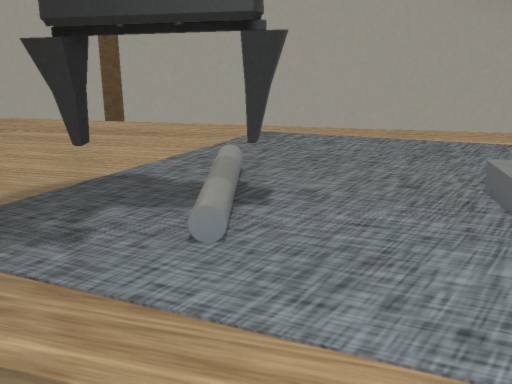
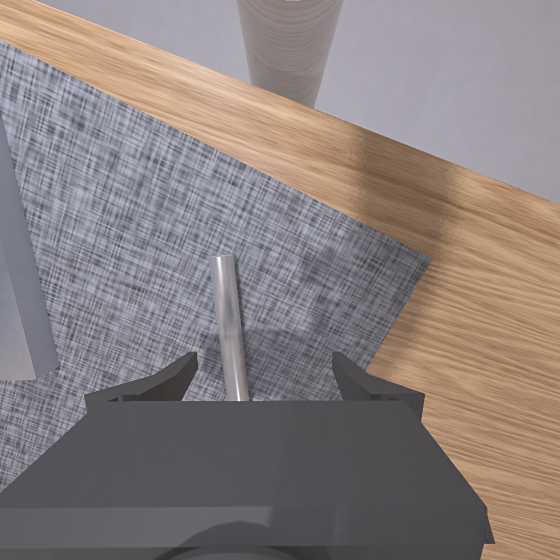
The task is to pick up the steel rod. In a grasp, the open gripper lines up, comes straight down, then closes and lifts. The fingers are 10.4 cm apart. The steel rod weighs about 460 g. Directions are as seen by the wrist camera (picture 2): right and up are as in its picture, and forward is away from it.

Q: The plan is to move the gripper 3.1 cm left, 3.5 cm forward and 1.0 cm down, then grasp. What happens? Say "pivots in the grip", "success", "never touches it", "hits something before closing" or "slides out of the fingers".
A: success

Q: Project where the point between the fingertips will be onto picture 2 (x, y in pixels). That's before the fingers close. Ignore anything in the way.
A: (234, 356)

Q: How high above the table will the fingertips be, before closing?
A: 0.7 cm

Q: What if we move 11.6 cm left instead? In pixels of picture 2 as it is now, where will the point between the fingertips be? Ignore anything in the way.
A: (115, 359)

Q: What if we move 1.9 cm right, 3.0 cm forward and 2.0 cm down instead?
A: (288, 369)

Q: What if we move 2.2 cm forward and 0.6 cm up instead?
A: (266, 344)
